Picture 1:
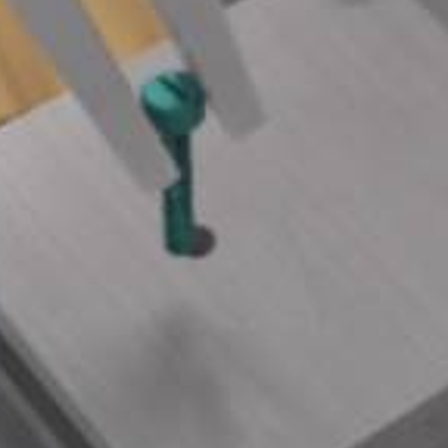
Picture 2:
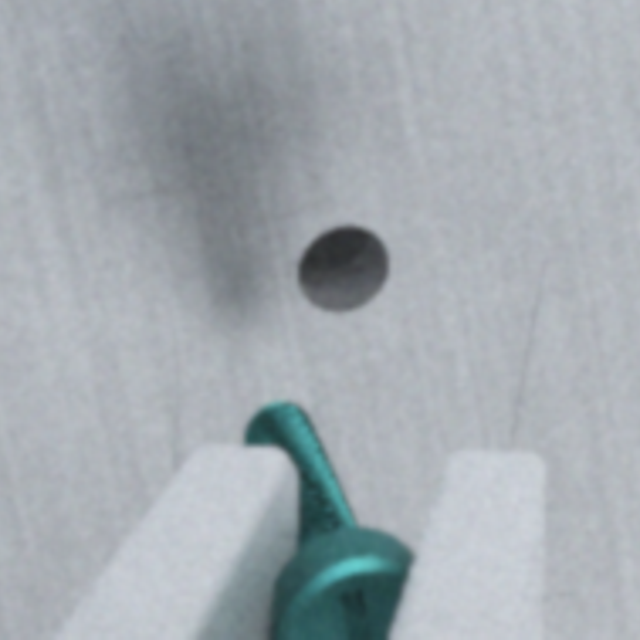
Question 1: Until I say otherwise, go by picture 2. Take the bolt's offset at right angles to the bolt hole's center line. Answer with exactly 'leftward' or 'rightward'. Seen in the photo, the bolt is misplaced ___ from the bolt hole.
leftward
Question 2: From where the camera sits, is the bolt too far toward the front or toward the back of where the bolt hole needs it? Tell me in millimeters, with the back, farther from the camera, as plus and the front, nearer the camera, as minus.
+4 mm
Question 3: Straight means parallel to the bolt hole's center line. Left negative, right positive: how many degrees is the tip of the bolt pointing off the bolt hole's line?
-3°
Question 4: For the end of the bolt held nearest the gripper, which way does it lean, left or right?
right
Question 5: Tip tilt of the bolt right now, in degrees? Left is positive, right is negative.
+3°
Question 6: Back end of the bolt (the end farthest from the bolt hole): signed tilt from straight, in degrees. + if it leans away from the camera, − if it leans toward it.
-8°
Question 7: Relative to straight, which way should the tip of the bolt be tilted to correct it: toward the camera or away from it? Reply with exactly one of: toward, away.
toward
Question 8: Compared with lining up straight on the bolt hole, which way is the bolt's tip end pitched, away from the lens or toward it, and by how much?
Away from the lens, 8°
